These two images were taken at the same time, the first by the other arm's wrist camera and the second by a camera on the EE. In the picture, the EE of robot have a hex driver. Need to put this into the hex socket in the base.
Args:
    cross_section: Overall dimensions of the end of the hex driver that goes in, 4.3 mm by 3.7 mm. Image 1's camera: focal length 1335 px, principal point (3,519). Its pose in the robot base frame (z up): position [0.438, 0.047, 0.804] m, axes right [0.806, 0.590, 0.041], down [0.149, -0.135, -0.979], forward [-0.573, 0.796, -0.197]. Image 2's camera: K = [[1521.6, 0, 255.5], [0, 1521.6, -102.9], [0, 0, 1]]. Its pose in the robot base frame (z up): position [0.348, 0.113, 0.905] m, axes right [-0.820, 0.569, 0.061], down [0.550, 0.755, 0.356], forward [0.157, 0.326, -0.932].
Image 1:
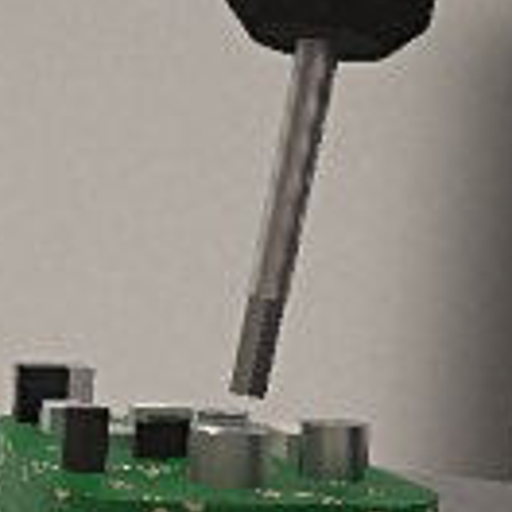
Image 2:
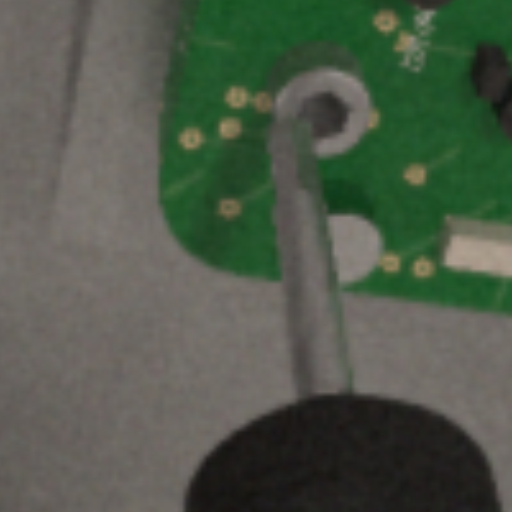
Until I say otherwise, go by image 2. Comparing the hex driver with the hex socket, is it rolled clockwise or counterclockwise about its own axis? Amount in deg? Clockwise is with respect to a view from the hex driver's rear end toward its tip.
Can't tell exactly from this view: somewhere between 8° counterclockwise and 37° counterclockwise. A closer look or another angle would help.
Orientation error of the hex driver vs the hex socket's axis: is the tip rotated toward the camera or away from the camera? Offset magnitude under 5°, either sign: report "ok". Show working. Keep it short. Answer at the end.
Tip at (289,133)
30 mm back along its center line: (326,404)
If it were straight, that would be at (326,355)
The difference has a component of 52.1 px away from the camera
At about 11.96 px/mm, that's 52.1 / 11.96 = 4.4 mm
Its rear end leans asin(4.4 / 30) = 8° that way, so its tip points toward the camera
Answer: toward
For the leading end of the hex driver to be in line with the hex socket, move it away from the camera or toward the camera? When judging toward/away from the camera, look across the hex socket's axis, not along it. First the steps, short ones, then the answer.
Image 2: tip at (289,133), hex socket at (322,116)
Image 1: tip at (246,396), hex socket at (231,424)
Let g be the gap along the axis, d the offset away from image 2's camera, and s the offset to the right in image 2
s ≈ -3.1 mm
In image 2 it looks 0.9 mm out along the axis: 0.5 g + 0.87 d + 0.02 s = 0.9
In image 1 it looks 3.0 mm out along the axis: 0.99 g + 0.07 d + 0.09 s = 3.0
Solving: g = 3.4 mm, d = -0.8 mm
Answer: away
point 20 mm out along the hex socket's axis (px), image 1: (246,231)
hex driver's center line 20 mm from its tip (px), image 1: (286,200)
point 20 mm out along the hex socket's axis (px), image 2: (349,244)
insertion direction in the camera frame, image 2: [-0.06, -0.36, 0.93]
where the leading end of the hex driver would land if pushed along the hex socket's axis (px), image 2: (286,113)
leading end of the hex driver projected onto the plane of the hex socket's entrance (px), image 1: (243,428)
